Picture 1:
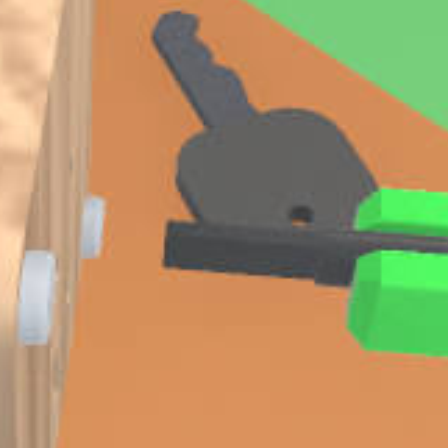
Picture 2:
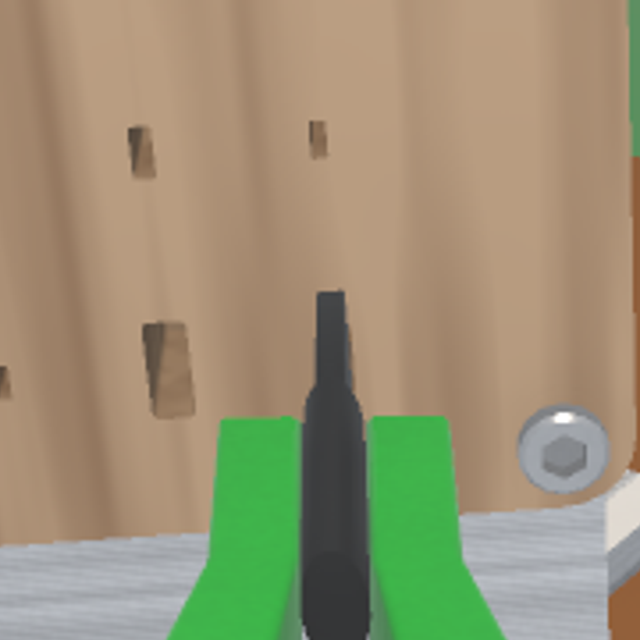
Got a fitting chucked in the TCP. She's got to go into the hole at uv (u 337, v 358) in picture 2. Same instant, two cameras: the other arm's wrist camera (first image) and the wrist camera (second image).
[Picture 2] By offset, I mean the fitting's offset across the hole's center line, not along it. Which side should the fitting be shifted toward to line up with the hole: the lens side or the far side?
the far side
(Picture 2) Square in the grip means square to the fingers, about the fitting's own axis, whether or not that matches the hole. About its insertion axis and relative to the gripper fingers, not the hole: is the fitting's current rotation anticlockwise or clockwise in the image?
anticlockwise
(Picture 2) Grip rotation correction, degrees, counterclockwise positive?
-5°
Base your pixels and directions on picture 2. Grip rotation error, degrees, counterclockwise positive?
+5°
